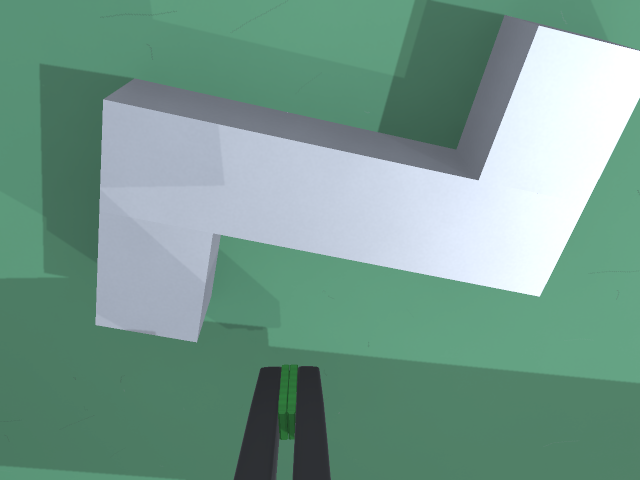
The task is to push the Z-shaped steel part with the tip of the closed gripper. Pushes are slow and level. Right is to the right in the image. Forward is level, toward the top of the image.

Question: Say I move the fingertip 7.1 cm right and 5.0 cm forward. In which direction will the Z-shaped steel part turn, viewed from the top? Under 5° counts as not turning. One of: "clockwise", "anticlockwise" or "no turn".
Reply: anticlockwise

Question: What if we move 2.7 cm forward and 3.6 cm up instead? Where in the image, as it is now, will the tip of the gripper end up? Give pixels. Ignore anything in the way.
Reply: [279, 396]

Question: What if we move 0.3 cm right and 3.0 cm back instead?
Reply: [302, 447]
